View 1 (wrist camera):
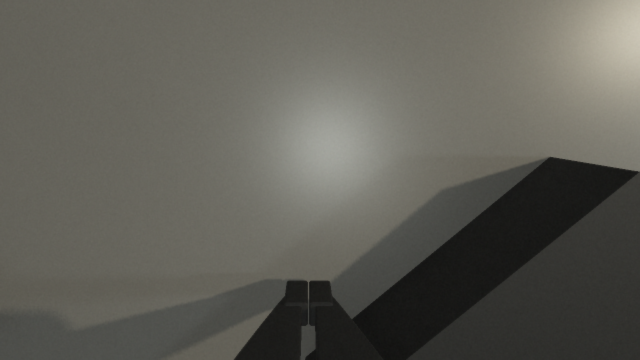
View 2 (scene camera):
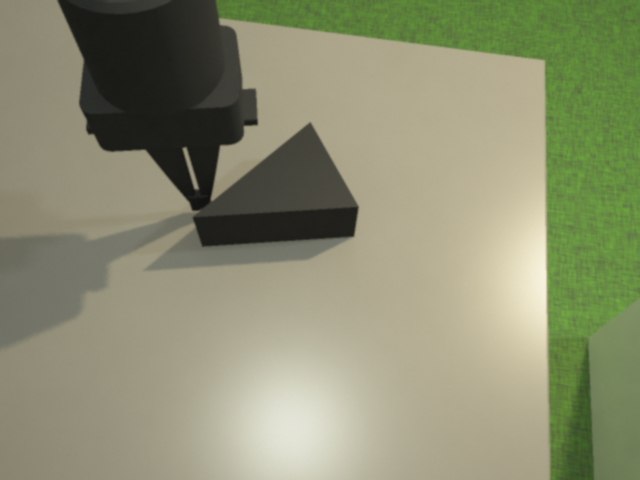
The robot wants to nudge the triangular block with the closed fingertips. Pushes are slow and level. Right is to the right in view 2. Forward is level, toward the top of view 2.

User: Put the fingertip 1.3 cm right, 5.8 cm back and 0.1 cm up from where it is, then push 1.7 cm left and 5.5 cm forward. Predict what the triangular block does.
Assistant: It slides, and turns clockwise by about 25° (seen from above).
